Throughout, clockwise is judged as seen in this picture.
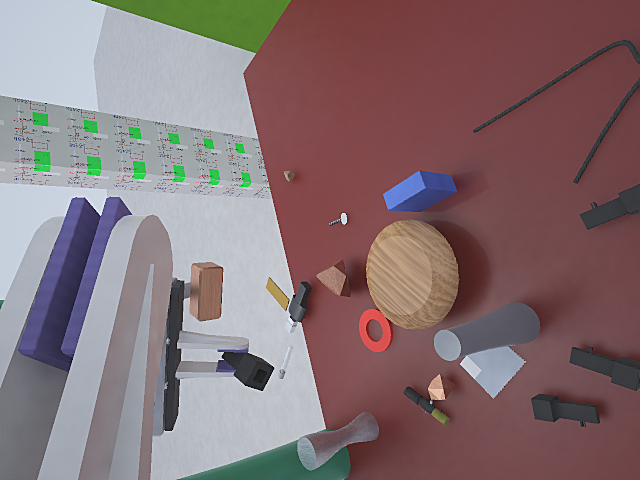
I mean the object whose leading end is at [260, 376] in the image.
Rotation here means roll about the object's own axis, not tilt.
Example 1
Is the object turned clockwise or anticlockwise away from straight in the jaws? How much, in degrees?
clockwise, 30°
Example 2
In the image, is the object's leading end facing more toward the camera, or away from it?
toward
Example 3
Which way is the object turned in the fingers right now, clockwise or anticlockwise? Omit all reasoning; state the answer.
clockwise
